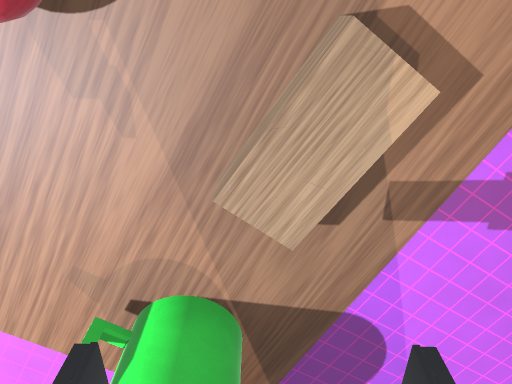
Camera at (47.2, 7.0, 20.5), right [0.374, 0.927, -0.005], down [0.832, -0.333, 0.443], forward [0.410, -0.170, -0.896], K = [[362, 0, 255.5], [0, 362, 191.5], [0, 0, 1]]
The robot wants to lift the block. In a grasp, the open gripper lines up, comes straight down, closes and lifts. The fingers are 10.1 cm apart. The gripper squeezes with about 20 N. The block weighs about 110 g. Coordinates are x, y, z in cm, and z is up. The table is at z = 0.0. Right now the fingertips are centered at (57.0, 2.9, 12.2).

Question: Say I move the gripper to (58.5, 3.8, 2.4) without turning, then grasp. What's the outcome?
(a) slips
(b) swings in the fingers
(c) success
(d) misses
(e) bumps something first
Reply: a
